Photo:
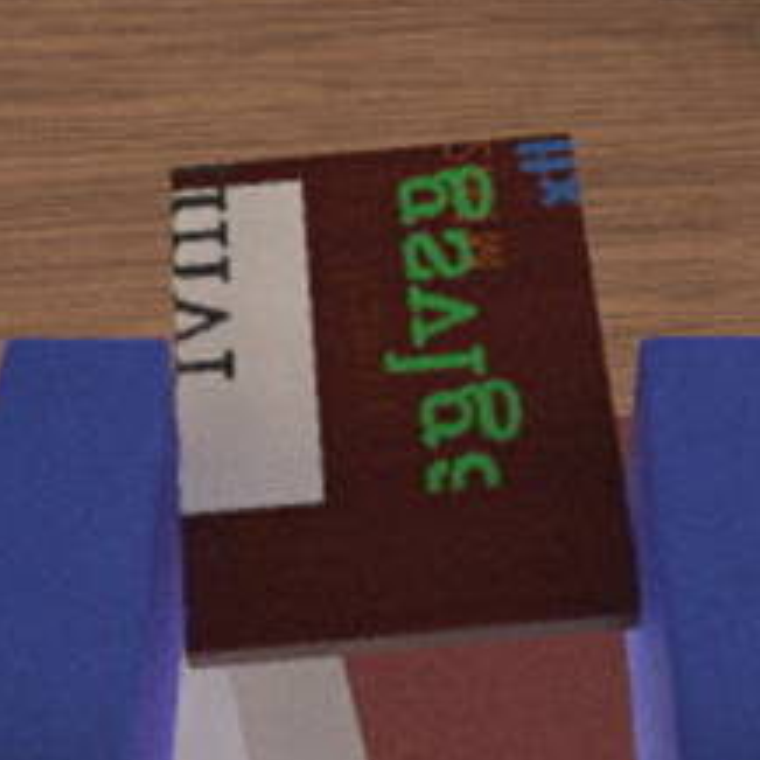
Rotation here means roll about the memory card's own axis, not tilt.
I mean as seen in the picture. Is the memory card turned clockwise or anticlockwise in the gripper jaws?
Anticlockwise

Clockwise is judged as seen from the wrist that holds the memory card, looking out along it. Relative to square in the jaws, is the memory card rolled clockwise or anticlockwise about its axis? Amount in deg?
Anticlockwise, 2°

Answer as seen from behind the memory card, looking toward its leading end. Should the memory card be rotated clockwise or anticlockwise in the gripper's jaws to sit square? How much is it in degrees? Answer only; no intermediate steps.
Clockwise, 2°

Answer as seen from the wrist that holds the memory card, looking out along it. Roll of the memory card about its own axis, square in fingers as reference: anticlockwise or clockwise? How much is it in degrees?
Anticlockwise, 2°
